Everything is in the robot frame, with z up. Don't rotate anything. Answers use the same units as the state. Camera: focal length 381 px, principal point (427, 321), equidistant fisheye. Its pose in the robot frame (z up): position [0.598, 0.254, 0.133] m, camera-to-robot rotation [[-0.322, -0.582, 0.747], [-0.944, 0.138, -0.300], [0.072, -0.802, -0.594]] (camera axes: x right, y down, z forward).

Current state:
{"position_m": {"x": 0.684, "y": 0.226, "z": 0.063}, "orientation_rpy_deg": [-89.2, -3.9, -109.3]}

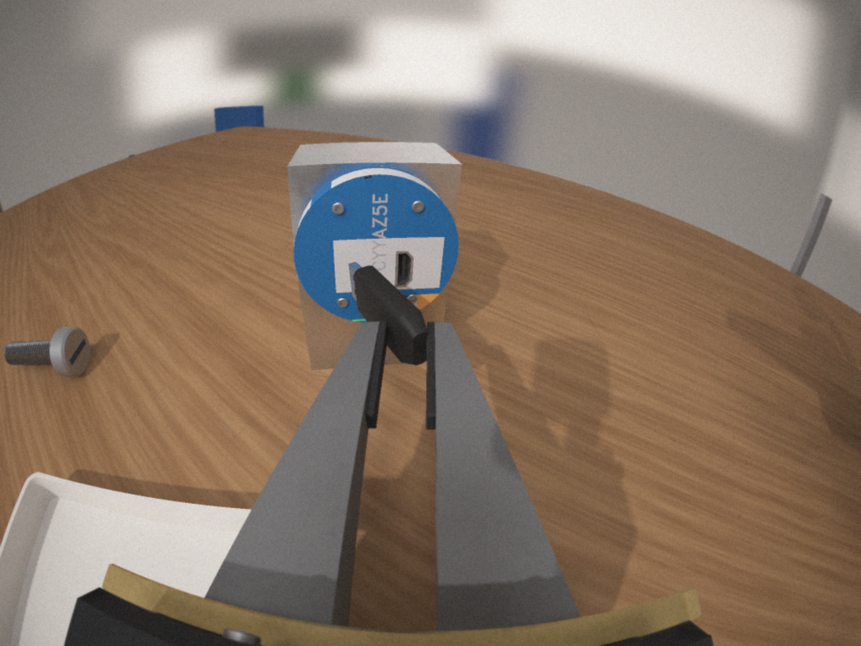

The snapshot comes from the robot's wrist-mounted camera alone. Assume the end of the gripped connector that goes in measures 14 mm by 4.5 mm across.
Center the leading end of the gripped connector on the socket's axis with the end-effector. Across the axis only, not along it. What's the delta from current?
{"x": -0.003, "y": -0.020, "z": -0.004}
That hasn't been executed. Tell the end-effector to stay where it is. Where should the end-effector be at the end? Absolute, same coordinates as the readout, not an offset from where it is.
{"x": 0.684, "y": 0.226, "z": 0.063}
